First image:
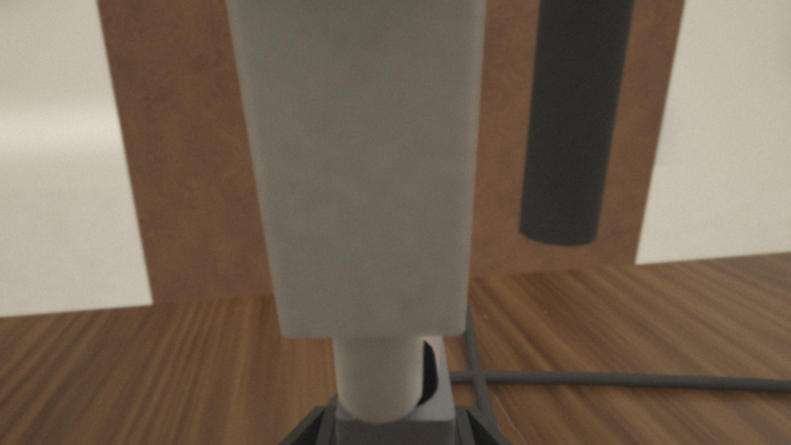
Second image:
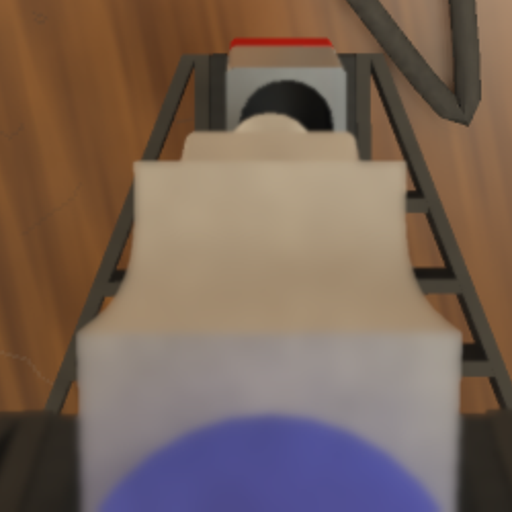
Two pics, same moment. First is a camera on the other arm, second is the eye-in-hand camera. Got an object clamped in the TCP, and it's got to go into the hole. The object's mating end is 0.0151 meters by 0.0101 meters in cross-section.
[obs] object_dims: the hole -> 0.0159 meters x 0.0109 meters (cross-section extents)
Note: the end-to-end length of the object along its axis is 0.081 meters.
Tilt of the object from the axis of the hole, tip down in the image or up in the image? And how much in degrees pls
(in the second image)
Up, 6.5°

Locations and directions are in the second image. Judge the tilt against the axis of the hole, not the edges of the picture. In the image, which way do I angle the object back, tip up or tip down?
Tip down

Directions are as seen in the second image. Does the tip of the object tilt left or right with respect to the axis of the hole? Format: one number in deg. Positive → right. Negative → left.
+1.0

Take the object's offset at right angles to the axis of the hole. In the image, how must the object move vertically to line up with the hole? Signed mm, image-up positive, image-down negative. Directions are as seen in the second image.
+2.8 mm

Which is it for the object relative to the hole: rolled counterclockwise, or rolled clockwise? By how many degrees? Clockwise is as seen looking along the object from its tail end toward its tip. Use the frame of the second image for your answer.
0.0°

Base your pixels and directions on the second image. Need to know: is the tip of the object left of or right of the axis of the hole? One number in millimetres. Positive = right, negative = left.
-1.8
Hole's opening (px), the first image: (395, 366)
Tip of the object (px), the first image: (380, 374)
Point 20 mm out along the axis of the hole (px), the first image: (395, 224)
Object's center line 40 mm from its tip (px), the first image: (366, 27)
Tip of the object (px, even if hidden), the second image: (270, 174)
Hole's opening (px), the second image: (286, 148)
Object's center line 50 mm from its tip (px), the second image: (269, 442)
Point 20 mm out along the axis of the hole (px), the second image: (292, 198)
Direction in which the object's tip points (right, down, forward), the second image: [-0.01, -0.19, 0.98]
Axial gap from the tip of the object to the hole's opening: 1.0 mm
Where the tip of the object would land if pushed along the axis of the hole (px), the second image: (270, 172)
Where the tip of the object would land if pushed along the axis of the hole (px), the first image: (381, 381)

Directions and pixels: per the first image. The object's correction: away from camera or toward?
Away from the camera.
